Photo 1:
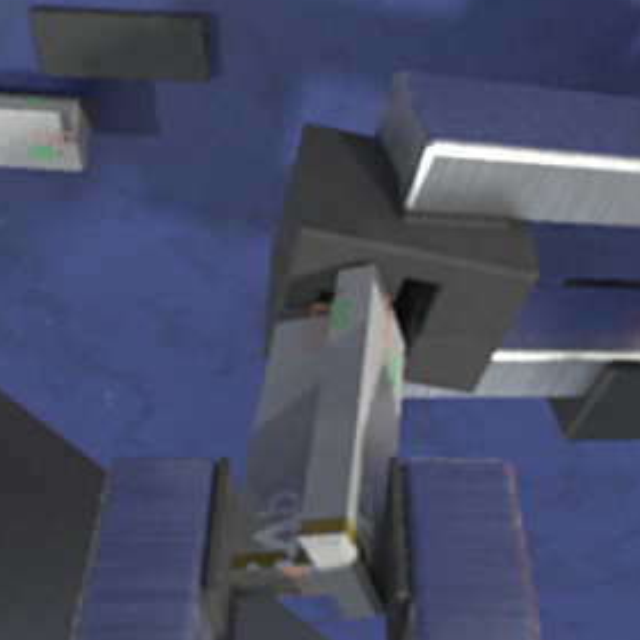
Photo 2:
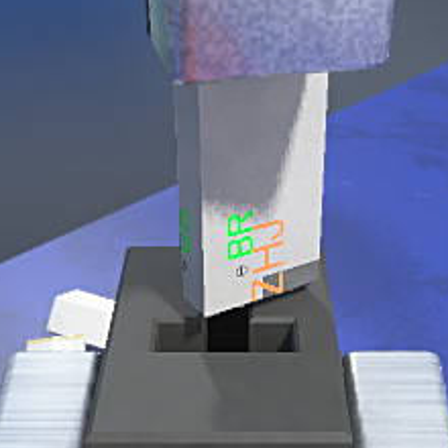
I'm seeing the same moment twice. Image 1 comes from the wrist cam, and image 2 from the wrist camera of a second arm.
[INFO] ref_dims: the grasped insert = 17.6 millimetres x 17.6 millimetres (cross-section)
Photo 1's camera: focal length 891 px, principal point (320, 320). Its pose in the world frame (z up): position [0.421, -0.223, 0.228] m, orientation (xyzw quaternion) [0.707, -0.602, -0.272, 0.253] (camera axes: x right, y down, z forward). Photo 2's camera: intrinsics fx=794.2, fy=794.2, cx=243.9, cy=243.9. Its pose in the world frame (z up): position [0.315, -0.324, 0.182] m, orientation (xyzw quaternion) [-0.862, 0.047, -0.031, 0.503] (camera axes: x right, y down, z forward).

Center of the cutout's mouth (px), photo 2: (225, 305)
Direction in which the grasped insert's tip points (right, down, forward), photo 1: [0.12, -0.68, 0.72]
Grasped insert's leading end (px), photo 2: (229, 275)
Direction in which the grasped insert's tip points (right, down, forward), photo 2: [0.00, 0.89, 0.46]
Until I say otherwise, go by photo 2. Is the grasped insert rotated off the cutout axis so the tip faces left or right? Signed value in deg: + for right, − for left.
0
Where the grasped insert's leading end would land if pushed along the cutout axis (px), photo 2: (229, 281)
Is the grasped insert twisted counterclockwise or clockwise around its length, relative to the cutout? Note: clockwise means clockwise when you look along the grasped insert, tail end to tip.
Counterclockwise
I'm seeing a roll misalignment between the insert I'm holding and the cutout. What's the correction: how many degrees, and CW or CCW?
32° CW
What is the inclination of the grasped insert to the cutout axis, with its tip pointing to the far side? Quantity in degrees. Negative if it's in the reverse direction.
-6
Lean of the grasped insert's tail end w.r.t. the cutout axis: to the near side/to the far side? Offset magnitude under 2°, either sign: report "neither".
Far side
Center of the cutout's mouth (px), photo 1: (370, 315)
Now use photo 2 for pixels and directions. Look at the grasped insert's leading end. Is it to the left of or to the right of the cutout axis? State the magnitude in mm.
Right, 0.6 mm
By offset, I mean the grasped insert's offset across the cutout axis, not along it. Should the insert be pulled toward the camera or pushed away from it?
pulled
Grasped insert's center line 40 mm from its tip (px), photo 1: (306, 521)
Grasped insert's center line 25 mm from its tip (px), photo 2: (227, 101)
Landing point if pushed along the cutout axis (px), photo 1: (337, 307)
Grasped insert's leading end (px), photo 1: (337, 311)
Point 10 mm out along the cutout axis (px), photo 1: (372, 360)
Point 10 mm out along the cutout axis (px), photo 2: (224, 243)
